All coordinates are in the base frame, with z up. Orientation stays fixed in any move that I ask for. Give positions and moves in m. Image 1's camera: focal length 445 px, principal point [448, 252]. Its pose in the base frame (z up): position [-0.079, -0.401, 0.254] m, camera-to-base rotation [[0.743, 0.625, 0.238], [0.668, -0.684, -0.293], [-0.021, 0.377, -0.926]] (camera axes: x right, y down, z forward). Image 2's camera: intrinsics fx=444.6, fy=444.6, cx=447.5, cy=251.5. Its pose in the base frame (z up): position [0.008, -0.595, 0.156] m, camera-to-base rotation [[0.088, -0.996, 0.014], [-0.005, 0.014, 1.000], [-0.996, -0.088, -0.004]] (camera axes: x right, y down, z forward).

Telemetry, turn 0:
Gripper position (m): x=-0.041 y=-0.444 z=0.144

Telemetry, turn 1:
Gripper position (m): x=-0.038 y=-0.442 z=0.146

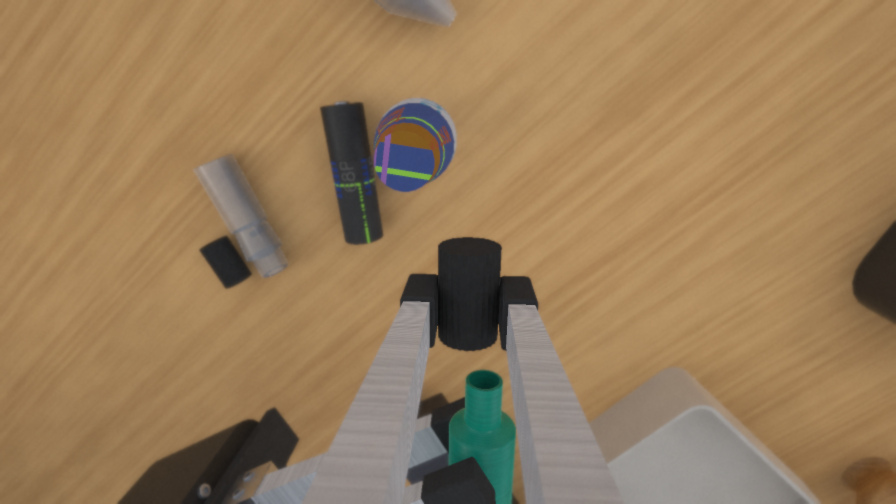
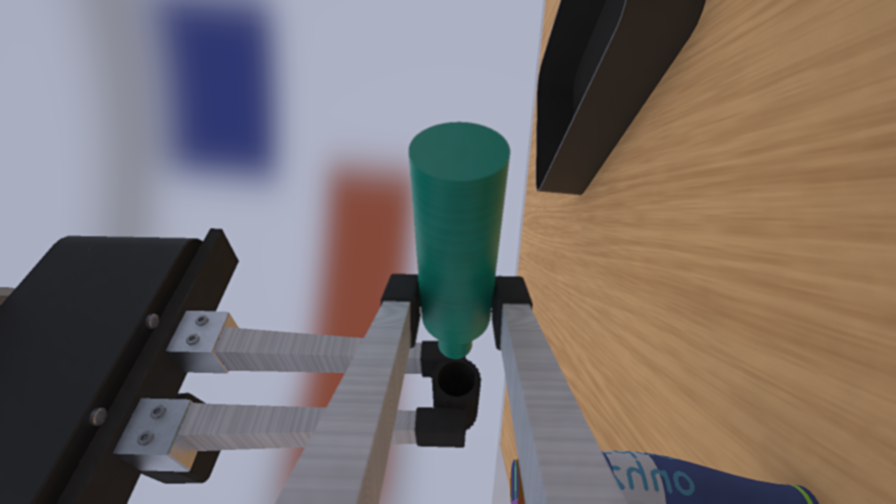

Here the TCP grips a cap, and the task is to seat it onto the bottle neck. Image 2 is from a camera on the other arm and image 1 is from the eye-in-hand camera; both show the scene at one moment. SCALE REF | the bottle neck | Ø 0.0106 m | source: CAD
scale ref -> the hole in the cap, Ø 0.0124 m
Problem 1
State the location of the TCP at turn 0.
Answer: x=-0.041 y=-0.444 z=0.144
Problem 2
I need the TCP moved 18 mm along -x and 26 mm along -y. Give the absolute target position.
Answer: x=-0.056 y=-0.468 z=0.146
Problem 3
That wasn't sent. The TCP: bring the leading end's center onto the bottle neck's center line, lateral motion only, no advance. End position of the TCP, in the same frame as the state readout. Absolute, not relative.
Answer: x=-0.034 y=-0.439 z=0.147
